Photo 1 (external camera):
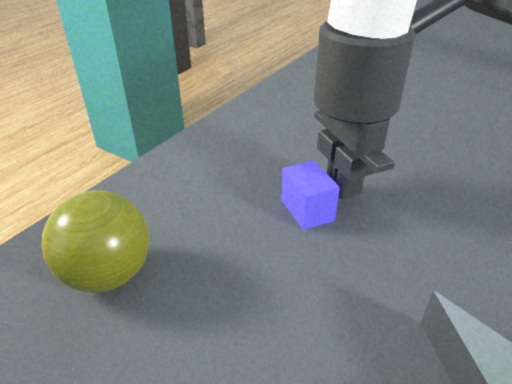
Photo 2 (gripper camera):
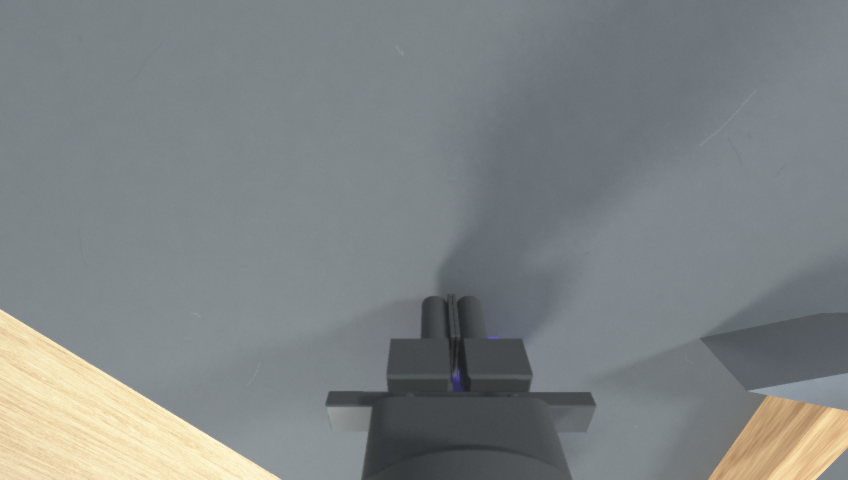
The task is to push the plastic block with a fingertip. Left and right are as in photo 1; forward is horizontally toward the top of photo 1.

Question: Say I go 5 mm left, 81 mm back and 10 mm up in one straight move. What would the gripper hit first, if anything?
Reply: The plastic block
